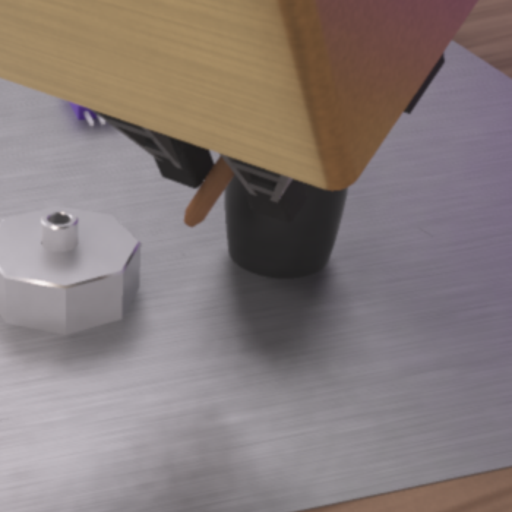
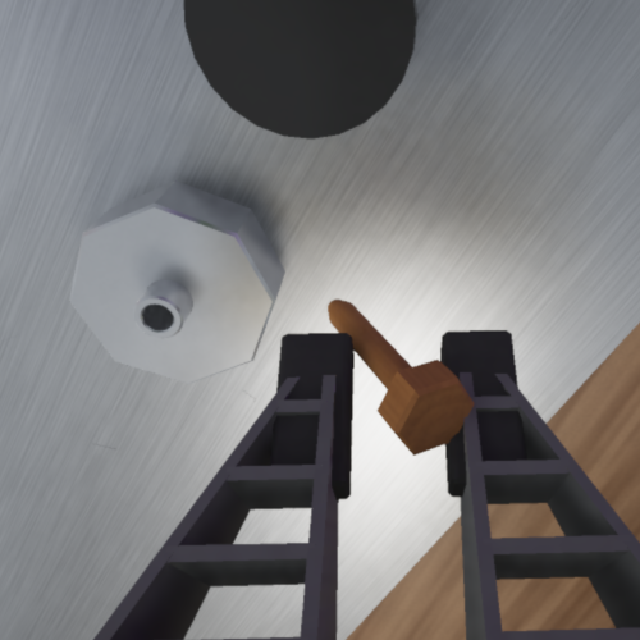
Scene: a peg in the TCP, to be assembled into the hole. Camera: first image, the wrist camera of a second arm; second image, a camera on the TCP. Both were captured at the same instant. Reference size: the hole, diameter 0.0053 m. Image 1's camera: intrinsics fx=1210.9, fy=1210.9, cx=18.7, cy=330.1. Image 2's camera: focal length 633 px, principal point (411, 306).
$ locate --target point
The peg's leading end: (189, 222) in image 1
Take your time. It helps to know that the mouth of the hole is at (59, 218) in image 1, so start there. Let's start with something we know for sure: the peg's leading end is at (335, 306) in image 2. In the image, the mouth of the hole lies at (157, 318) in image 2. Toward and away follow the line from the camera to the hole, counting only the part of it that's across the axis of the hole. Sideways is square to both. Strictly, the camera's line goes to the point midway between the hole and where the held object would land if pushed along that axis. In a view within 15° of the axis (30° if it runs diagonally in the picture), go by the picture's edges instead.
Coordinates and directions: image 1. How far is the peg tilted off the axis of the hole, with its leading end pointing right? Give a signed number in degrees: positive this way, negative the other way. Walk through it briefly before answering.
Leading end at (189, 222)
10 mm back along its center line: (209, 192)
If it were straight, that would be at (192, 180)
The difference has a component of 16.9 px right
At about 4.79 px/mm, that's 16.9 / 4.79 = 3.5 mm
Its rear end leans asin(3.5 / 10) = 20° that way, so its leading end points left
So: -20
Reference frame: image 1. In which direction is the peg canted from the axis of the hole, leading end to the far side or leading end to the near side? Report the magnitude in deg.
far side, 18°
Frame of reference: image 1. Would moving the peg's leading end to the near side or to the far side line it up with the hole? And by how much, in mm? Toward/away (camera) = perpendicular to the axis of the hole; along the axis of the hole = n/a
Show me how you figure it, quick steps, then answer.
Image 1: leading end at (189, 222), hole at (59, 218)
Image 2: leading end at (335, 306), hole at (157, 318)
Let g be the gap along the axis, d the offset away from image 1's camera, and s the offset to the right in image 1
s ≈ 29.1 mm
In image 1 it looks -1.1 mm out along the axis: 0.87 g + 0.49 d - 0.03 s = -1.1
In image 2 it looks 21.8 mm across the axis (right is positive): -0.97 d + 0.26 s = 21.8
Solving: g = 8.0 mm, d = -14.7 mm
So: far side, 14.7 mm
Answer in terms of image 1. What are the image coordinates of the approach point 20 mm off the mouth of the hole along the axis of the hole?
(58, 139)
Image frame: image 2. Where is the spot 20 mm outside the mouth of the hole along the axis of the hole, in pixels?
(113, 386)
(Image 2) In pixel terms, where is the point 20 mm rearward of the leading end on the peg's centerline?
(393, 370)
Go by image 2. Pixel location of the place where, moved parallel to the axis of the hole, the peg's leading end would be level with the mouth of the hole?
(339, 284)
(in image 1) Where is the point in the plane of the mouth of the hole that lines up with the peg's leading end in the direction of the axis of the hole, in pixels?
(187, 253)
